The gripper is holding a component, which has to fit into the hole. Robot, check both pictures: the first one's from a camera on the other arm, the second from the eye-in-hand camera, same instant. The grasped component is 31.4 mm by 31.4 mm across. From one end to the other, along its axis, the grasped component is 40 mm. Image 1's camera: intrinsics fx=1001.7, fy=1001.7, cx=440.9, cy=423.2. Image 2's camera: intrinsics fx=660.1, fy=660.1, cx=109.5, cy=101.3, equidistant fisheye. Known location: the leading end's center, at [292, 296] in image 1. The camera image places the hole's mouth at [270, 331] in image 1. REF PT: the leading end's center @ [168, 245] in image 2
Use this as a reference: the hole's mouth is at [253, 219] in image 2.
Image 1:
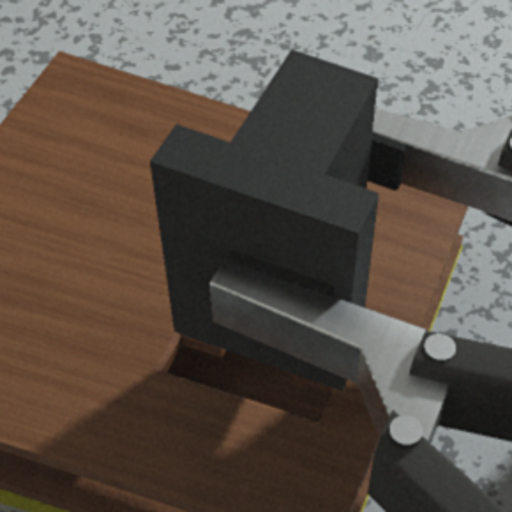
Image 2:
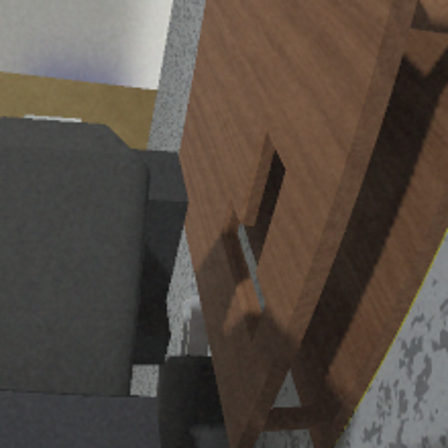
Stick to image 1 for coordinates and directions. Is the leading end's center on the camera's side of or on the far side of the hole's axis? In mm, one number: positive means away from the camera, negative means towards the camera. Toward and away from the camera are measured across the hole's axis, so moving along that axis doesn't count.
-4

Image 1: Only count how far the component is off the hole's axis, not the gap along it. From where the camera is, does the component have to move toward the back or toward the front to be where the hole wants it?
back

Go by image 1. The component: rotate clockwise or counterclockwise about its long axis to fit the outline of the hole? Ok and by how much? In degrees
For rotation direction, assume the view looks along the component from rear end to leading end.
2° counterclockwise

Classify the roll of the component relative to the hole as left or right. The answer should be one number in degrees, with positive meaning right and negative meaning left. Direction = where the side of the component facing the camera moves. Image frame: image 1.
-2

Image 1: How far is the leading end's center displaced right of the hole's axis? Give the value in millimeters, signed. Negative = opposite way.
4

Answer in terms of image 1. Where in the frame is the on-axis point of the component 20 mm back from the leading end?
[294, 220]

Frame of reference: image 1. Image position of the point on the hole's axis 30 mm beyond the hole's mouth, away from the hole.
[270, 227]

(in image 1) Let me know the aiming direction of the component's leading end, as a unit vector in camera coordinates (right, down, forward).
[-0.14, 0.52, 0.84]

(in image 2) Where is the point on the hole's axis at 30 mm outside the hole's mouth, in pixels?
[97, 211]

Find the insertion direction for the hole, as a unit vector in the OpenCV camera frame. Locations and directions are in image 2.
[0.99, 0.08, 0.08]

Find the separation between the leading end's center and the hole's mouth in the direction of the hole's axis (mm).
17

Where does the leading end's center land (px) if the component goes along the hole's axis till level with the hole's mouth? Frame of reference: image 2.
[256, 248]

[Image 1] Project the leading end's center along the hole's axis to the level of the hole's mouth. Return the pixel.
[291, 349]

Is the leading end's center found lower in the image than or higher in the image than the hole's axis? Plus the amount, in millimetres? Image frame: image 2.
5 mm lower

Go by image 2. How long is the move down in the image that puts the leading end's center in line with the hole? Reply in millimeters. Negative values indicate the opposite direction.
-5

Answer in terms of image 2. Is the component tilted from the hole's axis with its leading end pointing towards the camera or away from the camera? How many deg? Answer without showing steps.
0°
